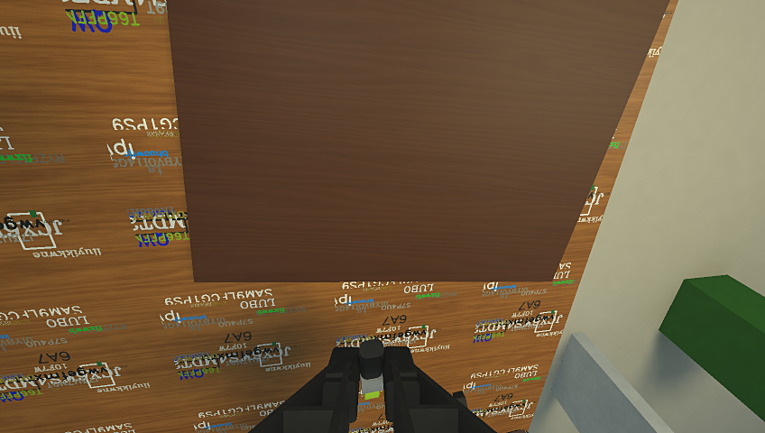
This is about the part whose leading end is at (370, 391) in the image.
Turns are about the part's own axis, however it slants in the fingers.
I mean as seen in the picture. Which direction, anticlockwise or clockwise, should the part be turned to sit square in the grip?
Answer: Clockwise

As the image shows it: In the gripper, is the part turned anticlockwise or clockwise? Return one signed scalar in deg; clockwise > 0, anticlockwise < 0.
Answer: -10
